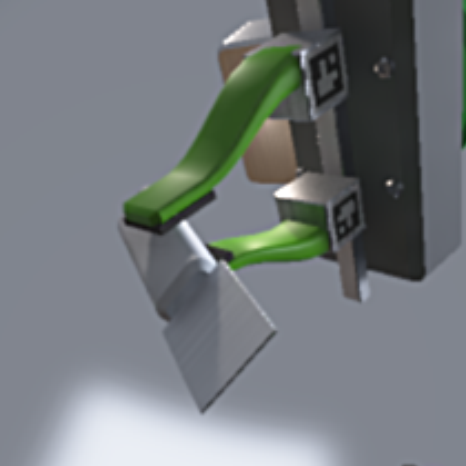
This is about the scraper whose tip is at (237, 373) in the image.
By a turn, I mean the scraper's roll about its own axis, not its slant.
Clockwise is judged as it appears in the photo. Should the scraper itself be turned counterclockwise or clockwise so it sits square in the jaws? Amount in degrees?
clockwise, 31°
